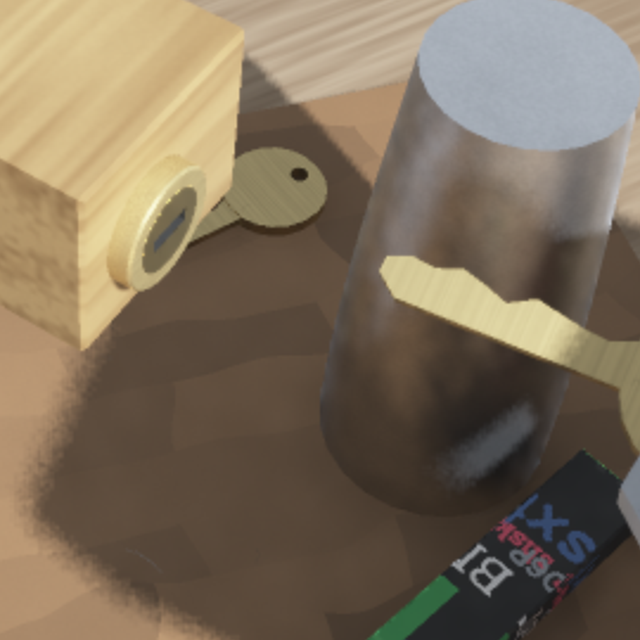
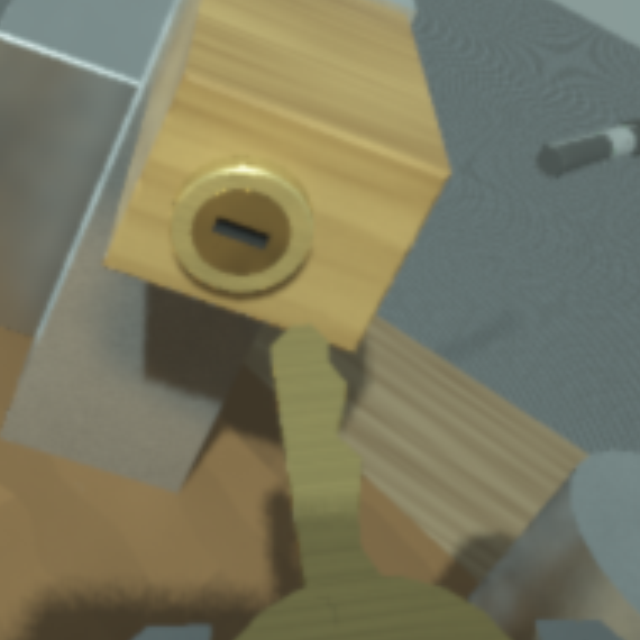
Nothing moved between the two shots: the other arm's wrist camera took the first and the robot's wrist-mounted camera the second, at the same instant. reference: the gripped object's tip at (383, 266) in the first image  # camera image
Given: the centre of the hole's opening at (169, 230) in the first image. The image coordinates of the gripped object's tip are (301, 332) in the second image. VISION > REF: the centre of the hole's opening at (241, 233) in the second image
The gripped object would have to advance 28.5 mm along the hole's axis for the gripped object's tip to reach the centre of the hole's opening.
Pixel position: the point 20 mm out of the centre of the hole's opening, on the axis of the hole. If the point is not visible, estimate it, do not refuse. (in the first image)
(299, 299)

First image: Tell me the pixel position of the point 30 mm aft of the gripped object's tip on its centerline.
(615, 358)

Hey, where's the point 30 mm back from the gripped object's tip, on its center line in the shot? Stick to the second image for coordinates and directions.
(346, 575)

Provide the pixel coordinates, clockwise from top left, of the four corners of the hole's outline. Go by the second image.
(218, 215), (271, 234), (263, 249), (211, 231)

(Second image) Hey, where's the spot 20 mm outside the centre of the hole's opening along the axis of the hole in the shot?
(233, 328)

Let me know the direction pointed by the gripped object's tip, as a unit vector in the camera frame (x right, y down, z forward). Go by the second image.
[-0.15, -0.38, 0.91]

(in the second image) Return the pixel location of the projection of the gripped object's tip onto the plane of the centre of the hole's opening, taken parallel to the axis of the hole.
(299, 193)

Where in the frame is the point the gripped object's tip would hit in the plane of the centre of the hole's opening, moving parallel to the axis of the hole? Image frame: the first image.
(191, 166)

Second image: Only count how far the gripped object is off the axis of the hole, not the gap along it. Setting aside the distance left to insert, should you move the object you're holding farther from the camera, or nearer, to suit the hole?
Farther

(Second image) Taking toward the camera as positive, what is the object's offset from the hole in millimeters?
6 mm

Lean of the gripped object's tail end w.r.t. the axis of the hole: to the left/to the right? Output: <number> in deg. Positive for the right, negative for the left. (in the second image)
6

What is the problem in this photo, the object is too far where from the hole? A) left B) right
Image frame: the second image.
B

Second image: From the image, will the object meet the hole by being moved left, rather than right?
Yes

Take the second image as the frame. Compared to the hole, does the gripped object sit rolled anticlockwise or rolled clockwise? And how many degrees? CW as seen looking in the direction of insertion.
anticlockwise, 24°

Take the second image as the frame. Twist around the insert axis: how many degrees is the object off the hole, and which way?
24°, counterclockwise

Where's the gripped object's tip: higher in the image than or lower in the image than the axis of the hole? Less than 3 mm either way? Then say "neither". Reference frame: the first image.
higher

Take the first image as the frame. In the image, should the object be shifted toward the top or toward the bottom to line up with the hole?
Toward the bottom

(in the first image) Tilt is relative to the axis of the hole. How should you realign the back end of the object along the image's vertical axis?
Tilt it down

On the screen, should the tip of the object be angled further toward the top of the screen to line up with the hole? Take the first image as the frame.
Yes
